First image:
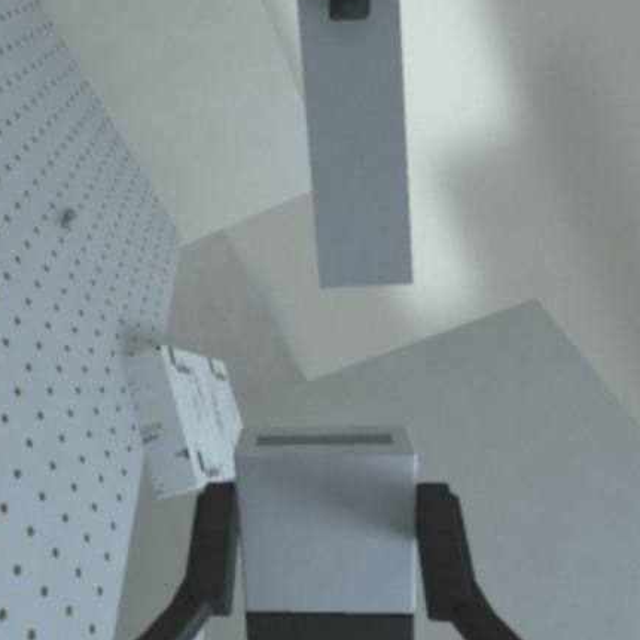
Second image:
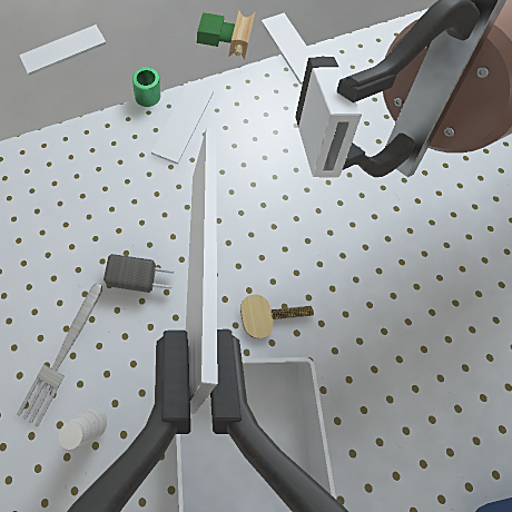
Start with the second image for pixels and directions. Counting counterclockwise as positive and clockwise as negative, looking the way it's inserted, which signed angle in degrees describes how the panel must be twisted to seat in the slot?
10°
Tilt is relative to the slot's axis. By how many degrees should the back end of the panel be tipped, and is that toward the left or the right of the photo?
3°, toward the right.
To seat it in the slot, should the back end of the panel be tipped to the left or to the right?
right
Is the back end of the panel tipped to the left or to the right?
left
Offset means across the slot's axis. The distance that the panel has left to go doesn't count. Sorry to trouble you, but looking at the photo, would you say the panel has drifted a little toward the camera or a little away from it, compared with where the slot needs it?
toward
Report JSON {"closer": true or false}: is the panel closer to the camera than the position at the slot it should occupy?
{"closer": true}
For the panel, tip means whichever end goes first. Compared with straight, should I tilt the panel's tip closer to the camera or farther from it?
Farther from the camera.
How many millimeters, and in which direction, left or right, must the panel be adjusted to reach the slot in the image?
52 mm, right
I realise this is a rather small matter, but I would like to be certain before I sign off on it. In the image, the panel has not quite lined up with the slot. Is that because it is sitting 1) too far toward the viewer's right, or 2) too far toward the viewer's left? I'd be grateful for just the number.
2
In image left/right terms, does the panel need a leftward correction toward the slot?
No
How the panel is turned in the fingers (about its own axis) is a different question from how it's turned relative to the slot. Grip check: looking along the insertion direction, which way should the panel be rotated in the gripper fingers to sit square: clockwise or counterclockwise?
Counterclockwise
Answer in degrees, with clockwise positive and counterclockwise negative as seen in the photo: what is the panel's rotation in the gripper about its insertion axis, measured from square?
+12°
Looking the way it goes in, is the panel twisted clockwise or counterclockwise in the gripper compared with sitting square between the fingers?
It's twisted clockwise in the gripper.
